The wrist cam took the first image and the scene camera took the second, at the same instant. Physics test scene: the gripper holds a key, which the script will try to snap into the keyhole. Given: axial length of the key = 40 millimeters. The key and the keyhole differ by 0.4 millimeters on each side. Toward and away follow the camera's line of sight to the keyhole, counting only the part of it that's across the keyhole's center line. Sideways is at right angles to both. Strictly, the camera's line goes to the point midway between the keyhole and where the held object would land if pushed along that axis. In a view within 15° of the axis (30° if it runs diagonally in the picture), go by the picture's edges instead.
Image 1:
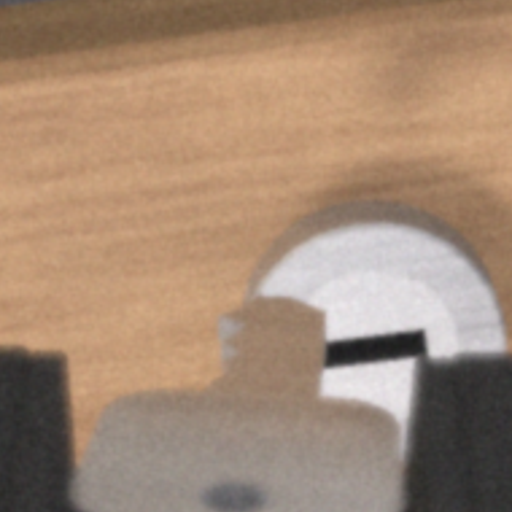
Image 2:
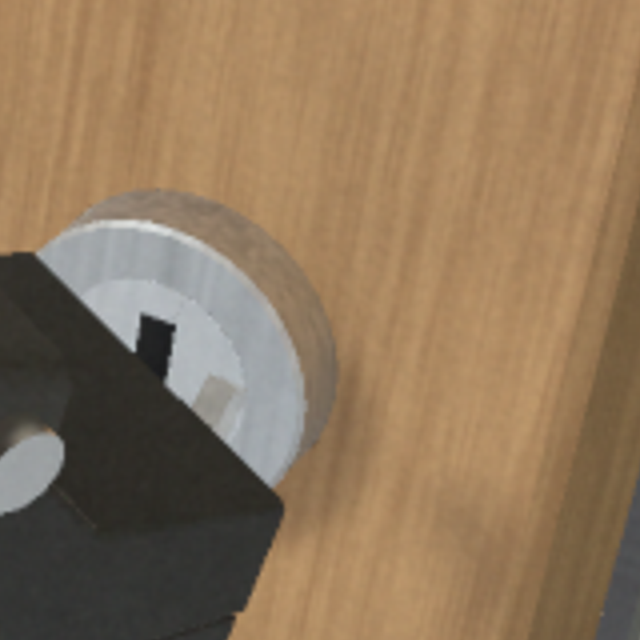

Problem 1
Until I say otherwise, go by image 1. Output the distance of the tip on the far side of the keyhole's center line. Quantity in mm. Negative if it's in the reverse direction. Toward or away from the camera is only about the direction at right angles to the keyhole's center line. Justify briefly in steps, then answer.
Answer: Image 1: tip at (273, 308), keyhole at (374, 348)
Image 2: tip at (228, 398), keyhole at (149, 374)
Let g be the gap along the axis, d the offset away from image 1's camera, and s the offset to the right in image 1
s ≈ -7.9 mm
In image 1 it looks -4.3 mm out along the axis: 0.45 g + 0.89 d + 0.06 s = -4.3
In image 2 it looks 4.6 mm across the axis (down is positive): -0.88 d + 0.47 s = 4.6
Solving: g = 10.2 mm, d = -9.4 mm
Answer: -9.4
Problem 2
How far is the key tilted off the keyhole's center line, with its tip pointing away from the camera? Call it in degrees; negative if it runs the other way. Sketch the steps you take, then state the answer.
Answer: If it were straight, the key would be seen about 25° from end-on
It's seen about 20° from end-on
Its tail end leans 25 - 20 = 5° toward the camera, so its tip points away from the camera
Answer: 5
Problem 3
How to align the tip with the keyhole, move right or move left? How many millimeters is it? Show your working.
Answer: Tip at (273, 308), keyhole at (374, 348)
Gap along the axis ≈ 10.3 mm
Pushed straight in, it lands at (272, 256)
Its miss has a component of 92.0 px left
Scale that way ≈ 11.65 px/mm
Offset = 92.0 / 11.65 = 7.9 mm
Answer: right, 7.9 mm
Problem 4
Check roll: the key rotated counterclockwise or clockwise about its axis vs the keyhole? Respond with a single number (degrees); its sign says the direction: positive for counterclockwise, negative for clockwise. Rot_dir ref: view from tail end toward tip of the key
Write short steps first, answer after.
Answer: Across its tip, its midline runs from (257, 307) to (289, 308)
Matched to the keyhole, that would run from (257, 309) to (289, 306)
So it's rolled about 9° clockwise
Answer: -9
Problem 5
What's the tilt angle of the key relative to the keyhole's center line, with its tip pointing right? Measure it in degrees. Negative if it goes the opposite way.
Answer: 4
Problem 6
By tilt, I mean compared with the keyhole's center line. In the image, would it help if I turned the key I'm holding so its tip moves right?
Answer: No
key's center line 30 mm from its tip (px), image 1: (242, 476)
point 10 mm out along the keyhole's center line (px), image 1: (383, 405)
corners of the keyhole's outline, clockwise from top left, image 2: (141, 311), (176, 325), (157, 435), (123, 422)
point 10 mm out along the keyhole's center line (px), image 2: (82, 438)
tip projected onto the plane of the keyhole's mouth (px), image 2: (295, 331)
